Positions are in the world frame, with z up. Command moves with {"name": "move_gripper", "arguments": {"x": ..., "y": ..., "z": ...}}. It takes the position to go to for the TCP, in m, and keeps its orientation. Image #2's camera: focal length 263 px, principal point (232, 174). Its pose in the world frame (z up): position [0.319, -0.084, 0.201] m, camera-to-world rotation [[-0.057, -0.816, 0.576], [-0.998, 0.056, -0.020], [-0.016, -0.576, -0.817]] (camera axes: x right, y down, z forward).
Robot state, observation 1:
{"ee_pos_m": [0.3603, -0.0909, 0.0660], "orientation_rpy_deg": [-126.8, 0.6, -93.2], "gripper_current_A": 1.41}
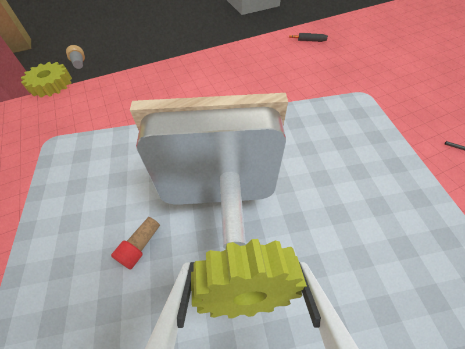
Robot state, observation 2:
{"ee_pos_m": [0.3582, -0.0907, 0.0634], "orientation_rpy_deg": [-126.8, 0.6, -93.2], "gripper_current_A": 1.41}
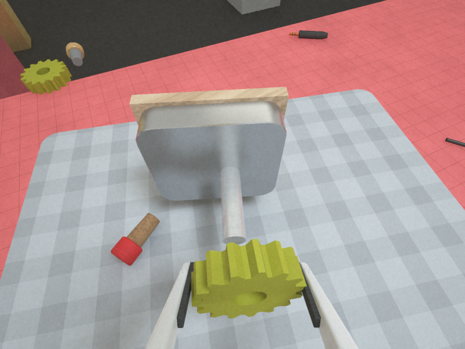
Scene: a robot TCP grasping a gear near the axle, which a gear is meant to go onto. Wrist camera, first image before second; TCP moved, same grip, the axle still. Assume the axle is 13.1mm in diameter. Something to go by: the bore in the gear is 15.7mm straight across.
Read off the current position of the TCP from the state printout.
[0.3582, -0.0907, 0.0634]
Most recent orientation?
[-126.8, 0.6, -93.2]
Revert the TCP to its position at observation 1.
{"name": "move_gripper", "arguments": {"x": 0.3603, "y": -0.0909, "z": 0.0660}}
